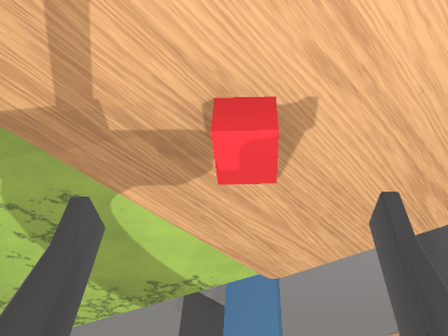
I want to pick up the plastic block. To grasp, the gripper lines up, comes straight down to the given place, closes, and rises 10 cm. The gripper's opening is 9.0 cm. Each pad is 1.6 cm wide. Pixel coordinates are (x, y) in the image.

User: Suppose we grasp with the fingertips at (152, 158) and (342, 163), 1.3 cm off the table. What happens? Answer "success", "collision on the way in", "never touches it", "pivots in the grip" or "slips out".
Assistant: success
